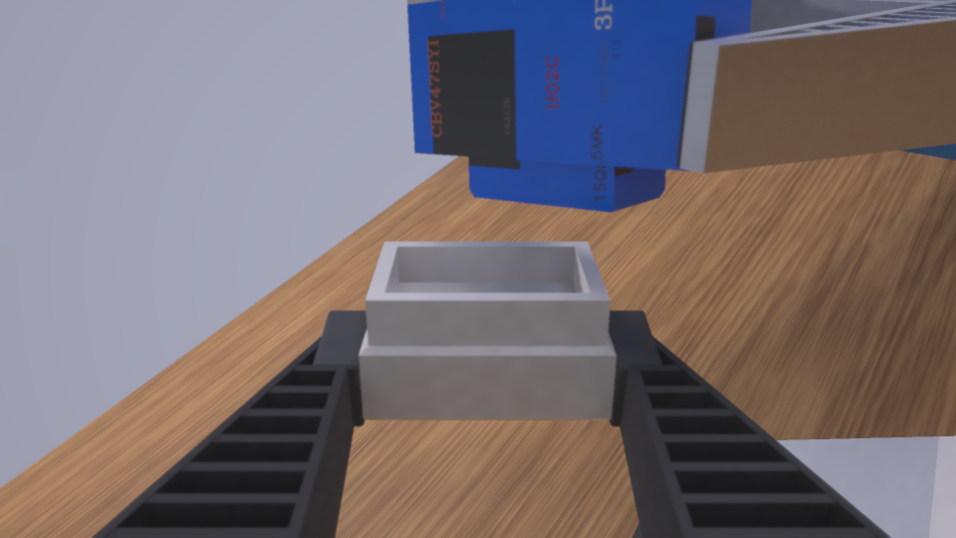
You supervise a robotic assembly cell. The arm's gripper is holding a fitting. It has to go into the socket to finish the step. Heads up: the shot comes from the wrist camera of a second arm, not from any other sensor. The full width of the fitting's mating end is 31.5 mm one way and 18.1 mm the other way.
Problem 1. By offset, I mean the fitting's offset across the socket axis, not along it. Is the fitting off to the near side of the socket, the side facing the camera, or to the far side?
far
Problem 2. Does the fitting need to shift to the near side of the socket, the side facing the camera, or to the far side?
near
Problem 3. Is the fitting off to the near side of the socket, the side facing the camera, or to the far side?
far
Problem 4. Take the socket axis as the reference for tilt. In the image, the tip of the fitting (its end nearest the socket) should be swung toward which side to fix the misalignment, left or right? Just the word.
left
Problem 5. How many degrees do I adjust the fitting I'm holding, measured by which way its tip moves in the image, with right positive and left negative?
-2°
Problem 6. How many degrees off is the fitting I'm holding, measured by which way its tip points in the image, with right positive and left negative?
2°
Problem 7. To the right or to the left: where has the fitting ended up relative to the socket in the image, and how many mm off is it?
To the right, 14.2 mm
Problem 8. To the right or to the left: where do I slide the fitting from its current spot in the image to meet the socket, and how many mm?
To the left, 14.2 mm
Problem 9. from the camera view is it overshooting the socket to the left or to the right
to the right
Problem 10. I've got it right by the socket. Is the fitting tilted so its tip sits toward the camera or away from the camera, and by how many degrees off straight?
Tip toward the camera, 8°
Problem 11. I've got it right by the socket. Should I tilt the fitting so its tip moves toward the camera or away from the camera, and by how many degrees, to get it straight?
Tip away from the camera, 8°
